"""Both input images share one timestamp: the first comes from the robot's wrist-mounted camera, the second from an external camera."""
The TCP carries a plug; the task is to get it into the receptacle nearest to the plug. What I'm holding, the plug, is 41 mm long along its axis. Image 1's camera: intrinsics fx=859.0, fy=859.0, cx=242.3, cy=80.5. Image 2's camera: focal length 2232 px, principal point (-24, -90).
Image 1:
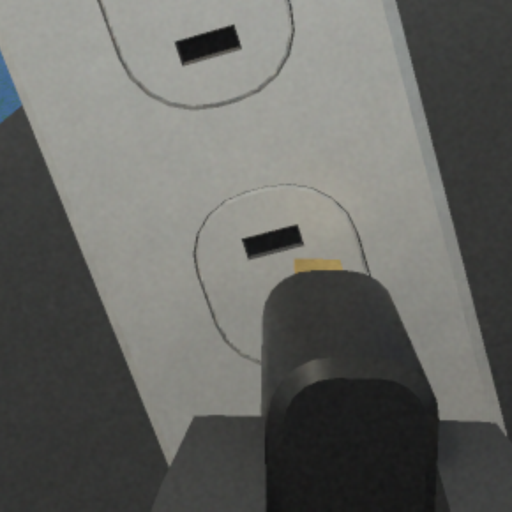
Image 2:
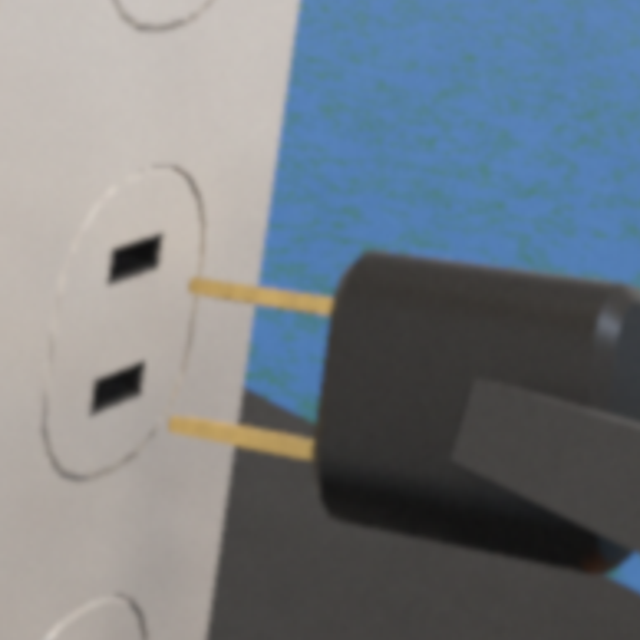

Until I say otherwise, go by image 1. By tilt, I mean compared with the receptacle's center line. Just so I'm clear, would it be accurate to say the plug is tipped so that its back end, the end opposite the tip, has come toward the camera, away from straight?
Yes

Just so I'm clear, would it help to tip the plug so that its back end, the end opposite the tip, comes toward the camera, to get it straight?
No

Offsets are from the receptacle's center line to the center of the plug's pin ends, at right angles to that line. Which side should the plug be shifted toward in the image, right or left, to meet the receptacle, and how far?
Left, 4.0 mm

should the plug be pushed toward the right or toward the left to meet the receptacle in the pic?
toward the left

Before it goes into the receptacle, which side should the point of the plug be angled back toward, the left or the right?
It should be angled back toward the right.

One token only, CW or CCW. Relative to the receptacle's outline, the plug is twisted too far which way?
CW

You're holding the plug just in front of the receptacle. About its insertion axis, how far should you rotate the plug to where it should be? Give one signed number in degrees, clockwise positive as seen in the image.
-18°

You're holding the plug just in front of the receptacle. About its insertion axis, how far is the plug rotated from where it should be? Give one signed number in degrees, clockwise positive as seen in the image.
+18°

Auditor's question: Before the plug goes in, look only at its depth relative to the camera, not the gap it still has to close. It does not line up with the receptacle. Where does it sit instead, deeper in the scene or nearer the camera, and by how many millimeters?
Deeper in the scene, 1.4 mm
